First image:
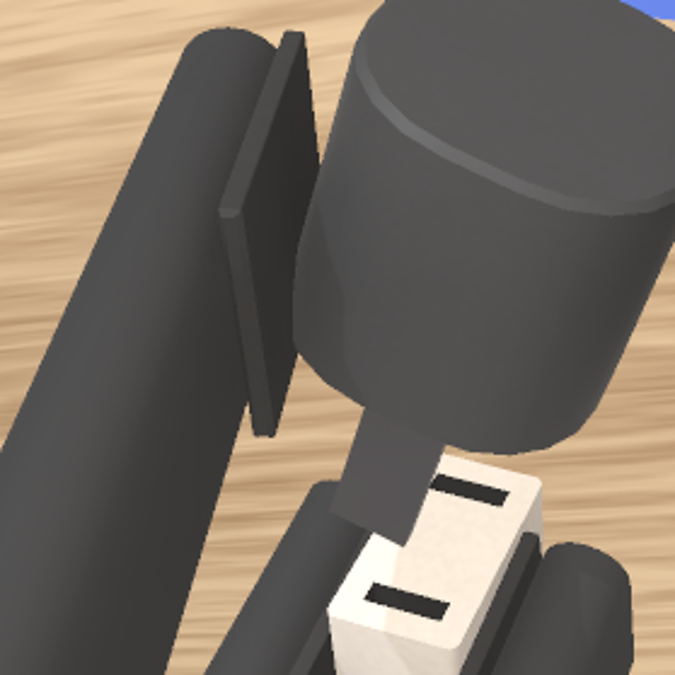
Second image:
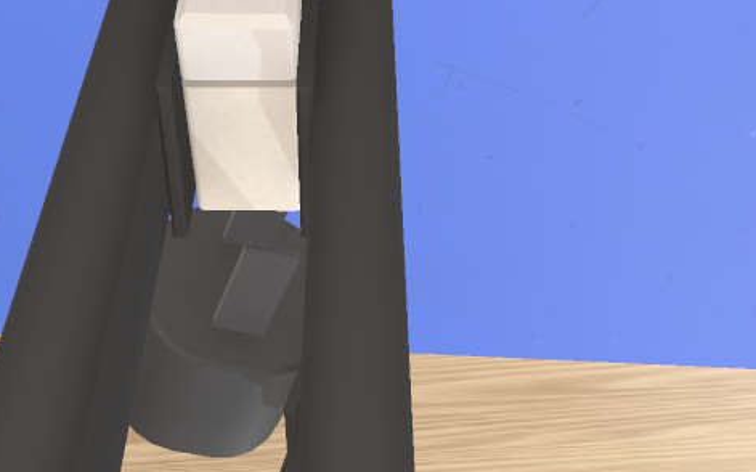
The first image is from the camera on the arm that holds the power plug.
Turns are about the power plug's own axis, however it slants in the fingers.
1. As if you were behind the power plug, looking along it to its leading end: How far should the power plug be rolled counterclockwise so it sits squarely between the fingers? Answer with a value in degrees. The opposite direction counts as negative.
17
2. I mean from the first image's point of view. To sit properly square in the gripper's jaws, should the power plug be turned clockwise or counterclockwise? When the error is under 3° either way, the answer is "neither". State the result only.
counterclockwise
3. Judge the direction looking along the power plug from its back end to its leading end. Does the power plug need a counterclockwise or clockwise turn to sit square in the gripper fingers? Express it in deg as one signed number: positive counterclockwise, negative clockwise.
17
